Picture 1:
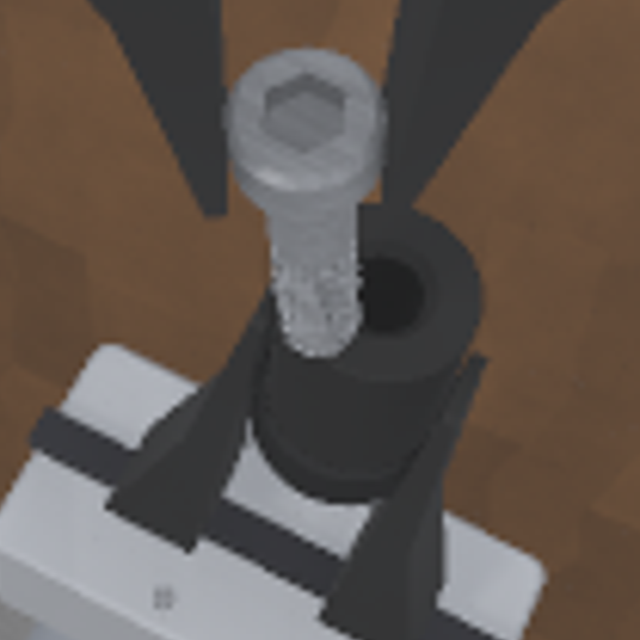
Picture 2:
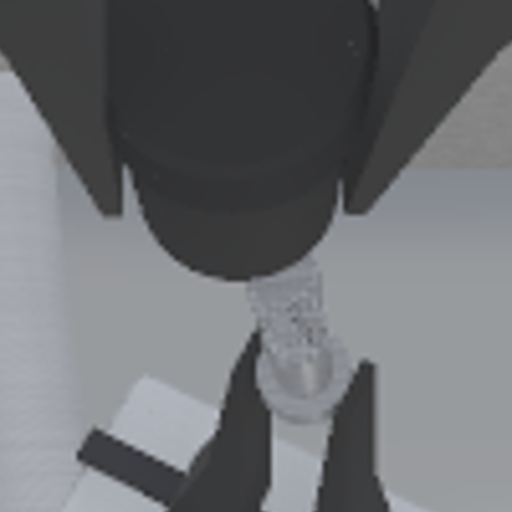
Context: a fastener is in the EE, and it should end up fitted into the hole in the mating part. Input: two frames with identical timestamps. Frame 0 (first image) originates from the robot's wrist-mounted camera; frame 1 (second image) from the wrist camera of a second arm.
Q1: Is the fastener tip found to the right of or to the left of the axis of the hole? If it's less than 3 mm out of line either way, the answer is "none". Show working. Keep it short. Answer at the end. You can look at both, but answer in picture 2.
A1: Tip at (279, 268), hole at (238, 183)
Gap along the axis ≈ 5.2 mm
Pushed straight in, it lands at (280, 260)
Its miss has a component of 40.9 px right
Scale that way ≈ 6.52 px/mm
Offset = 40.9 / 6.52 = 6.3 mm
Answer: Right
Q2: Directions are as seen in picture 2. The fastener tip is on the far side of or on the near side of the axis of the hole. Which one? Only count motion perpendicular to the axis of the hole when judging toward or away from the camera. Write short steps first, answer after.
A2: Picture 2: tip at (279, 268), hole at (238, 183)
Picture 1: tip at (319, 321), hole at (384, 288)
Let g be the gap along the axis, d the offset away from picture 2's camera, and s the offset to the right in picture 2
s ≈ 6.3 mm
In picture 2 it looks 13.6 mm out along the axis: 0.31 g - 0.95 d + 0.05 s = 13.6
In picture 1 it looks -7.7 mm out along the axis: 0.46 g + 0.88 d + 0.12 s = -7.7
Solving: g = 5.2 mm, d = -12.3 mm
Answer: Near side
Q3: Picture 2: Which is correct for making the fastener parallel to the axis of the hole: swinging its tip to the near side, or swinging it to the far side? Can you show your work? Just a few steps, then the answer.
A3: Tip at (279, 268)
50 mm back along its center line: (301, 361)
If it were straight, that would be at (276, 333)
The difference has a component of 28.8 px to the near side
At about 5.15 px/mm, that's 28.8 / 5.15 = 5.6 mm
Its tail end leans asin(5.6 / 50) = 6° that way, so its tip points to the far side
Answer: Near side
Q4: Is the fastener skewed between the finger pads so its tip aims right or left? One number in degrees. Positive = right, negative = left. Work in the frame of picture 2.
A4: -3
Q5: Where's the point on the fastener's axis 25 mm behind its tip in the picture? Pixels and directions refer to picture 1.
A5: (314, 253)
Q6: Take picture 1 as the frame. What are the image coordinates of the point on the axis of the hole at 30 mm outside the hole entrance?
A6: (415, 193)
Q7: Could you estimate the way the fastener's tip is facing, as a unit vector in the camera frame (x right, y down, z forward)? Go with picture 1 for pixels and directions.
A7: [0.06, 0.41, 0.91]
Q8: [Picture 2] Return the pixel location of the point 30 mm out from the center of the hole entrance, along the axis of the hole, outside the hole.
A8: (241, 236)
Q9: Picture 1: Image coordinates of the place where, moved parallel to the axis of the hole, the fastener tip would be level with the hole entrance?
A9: (315, 335)
